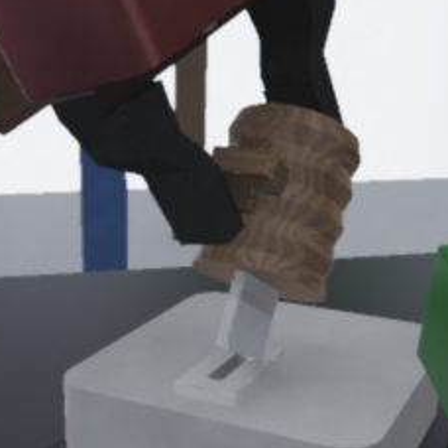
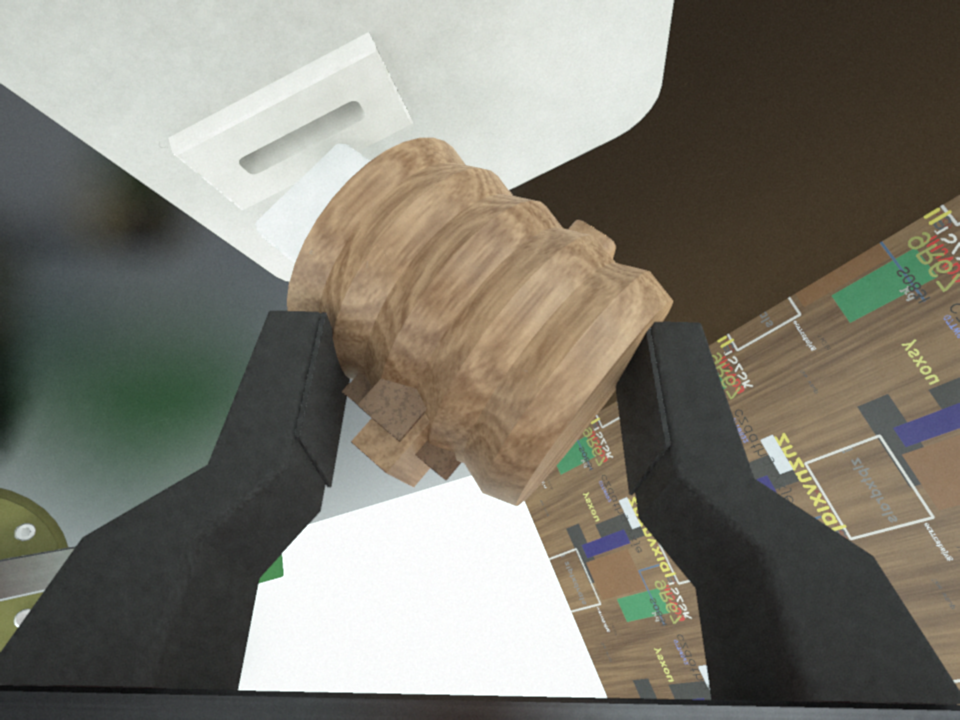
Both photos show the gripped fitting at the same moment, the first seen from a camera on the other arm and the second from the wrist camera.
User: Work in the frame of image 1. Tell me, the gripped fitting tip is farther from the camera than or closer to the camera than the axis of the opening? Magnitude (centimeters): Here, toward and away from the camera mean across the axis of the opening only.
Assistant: 0.6 cm closer

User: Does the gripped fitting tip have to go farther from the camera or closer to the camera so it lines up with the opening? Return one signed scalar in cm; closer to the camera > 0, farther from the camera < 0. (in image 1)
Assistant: -0.6

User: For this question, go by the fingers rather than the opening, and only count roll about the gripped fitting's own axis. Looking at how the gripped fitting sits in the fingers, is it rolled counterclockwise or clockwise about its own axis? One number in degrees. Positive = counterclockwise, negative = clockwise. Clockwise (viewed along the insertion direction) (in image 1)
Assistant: 10

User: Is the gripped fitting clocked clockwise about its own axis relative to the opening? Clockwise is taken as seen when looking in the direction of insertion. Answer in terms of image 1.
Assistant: Yes

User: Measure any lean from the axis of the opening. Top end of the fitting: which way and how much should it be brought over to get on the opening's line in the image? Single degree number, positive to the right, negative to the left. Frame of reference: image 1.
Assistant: -12°

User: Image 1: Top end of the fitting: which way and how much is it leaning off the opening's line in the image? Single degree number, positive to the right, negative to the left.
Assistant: 12°

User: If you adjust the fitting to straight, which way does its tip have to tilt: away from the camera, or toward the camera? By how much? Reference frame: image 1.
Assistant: Away from the camera, 25 degrees

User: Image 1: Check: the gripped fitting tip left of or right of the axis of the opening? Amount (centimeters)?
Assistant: 0.2 cm right

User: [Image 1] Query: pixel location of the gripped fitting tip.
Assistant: (239, 354)

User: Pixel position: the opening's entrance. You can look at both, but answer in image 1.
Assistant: (230, 365)

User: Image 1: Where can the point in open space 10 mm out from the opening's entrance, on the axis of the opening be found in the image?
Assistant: (232, 331)

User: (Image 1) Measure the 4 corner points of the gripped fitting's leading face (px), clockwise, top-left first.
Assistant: (215, 345), (226, 348), (260, 362), (250, 359)

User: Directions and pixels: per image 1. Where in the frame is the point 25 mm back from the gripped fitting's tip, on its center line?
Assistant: (262, 265)

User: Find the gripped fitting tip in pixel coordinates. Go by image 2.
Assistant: (301, 188)

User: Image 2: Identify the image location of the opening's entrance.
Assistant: (302, 138)

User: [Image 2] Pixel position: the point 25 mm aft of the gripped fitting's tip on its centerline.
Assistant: (404, 264)

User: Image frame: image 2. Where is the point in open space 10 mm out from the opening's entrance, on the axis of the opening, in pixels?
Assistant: (319, 183)

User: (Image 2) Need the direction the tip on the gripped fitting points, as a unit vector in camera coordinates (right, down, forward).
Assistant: [-0.77, -0.58, 0.27]

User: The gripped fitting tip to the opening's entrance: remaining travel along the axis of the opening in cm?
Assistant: 0.6 cm

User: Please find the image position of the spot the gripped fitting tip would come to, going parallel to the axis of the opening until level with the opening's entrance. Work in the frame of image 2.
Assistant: (293, 163)

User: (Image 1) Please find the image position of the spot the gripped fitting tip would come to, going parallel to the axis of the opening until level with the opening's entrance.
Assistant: (238, 373)

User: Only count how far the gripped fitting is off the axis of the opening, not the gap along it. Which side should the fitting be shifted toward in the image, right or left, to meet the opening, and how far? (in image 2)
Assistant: Right, 3 mm

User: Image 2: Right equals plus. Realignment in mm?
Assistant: 3 mm
